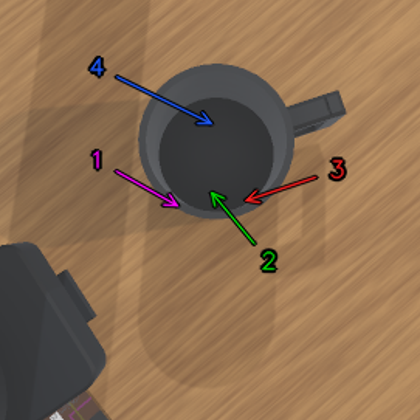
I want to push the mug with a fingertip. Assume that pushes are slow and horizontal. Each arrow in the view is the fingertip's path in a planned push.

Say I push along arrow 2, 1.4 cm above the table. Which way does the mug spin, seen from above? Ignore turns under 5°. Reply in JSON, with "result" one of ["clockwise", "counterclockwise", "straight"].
{"result": "clockwise"}
